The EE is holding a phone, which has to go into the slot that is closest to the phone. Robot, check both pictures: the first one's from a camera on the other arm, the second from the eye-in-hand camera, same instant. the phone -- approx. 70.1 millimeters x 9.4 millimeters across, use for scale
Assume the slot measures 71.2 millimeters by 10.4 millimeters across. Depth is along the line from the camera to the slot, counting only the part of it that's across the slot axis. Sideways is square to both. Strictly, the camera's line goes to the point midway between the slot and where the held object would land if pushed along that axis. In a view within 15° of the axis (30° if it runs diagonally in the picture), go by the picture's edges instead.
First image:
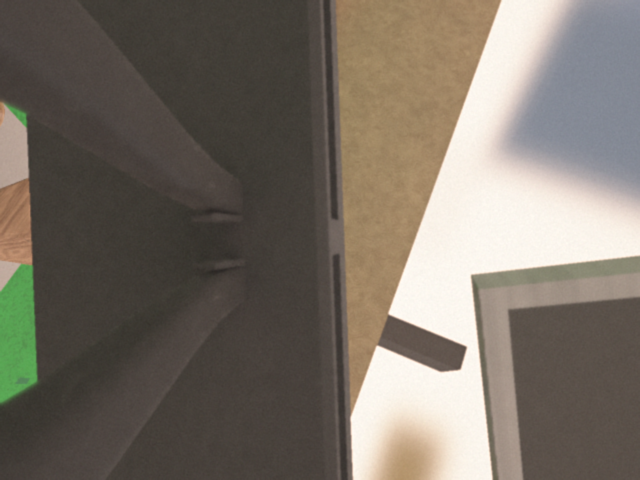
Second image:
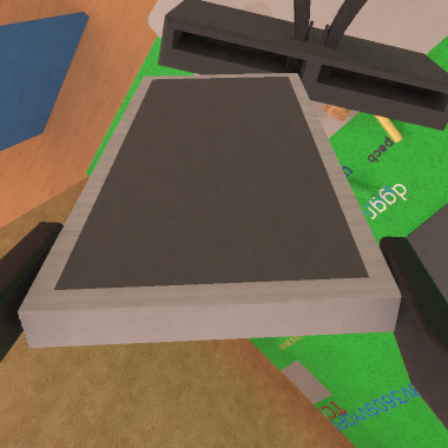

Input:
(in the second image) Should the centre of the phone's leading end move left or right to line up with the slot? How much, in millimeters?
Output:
right, 4.3 mm
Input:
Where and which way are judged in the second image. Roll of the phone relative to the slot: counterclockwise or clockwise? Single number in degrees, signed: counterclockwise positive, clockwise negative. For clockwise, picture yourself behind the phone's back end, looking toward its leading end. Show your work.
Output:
Across its leading end, its midline runs from (144, 85) to (296, 82)
Matched to the slot, that would run from (145, 68) to (294, 98)
So it's rolled about 13° counterclockwise
Final answer: +13
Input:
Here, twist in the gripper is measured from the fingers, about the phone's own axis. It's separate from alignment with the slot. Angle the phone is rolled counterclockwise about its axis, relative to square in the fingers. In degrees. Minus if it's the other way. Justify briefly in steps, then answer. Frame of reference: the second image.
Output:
Across its leading end, its midline runs from (144, 85) to (296, 82)
Square in the fingers, that would run from (144, 84) to (296, 83)
So it's rolled about 1° counterclockwise
Final answer: +1
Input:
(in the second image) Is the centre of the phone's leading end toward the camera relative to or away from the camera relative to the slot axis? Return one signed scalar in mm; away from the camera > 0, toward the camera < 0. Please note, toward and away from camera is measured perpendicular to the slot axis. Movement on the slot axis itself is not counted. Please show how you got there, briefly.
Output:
The second image: leading end at (221, 83), slot at (239, 54)
The first image: leading end at (489, 430), slot at (342, 414)
Let g be the gap along the axis, d the offset away from the second image's camera, and s the offset to the right in the second image
s ≈ -4.3 mm
In the second image it looks 15.2 mm out along the axis: 0.27 g + 0.96 d + 0.03 s = 15.2
In the first image it looks 32.8 mm out along the axis: 0.99 g + 0.14 d - 0.05 s = 32.8
Solving: g = 31.9 mm, d = 7.0 mm
Final answer: +7.0
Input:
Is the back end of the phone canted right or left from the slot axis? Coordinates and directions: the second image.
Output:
right
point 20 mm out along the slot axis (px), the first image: (435, 419)
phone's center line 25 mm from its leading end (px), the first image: (614, 424)
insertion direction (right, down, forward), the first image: [-0.98, 0.04, 0.19]
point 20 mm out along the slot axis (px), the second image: (236, 65)
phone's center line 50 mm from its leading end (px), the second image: (219, 131)
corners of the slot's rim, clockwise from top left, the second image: (174, 29), (307, 60), (302, 79), (171, 48)
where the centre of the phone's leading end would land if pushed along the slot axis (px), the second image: (227, 64)
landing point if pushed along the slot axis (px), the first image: (346, 423)
